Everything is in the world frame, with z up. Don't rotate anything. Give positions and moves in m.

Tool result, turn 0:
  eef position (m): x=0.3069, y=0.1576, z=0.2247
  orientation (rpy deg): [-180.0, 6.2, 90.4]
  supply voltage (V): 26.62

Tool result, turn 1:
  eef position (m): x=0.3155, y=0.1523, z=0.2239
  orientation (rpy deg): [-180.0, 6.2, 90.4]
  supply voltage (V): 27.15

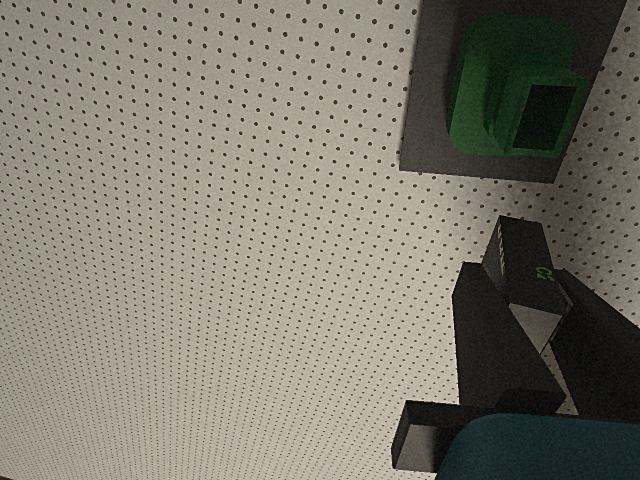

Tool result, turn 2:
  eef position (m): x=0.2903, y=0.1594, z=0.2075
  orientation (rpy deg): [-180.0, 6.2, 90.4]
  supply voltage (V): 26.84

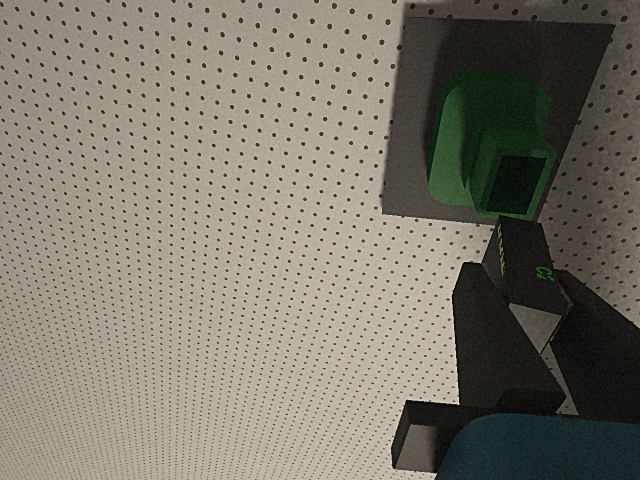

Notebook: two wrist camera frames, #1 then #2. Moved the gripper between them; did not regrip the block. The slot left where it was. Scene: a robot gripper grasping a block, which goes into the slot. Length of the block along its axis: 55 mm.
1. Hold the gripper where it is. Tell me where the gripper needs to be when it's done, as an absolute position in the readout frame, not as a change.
x=0.2903, y=0.1594, z=0.2075

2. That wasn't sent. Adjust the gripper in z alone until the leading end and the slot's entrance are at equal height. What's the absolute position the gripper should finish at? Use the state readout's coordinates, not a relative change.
x=0.2903, y=0.1594, z=0.1902
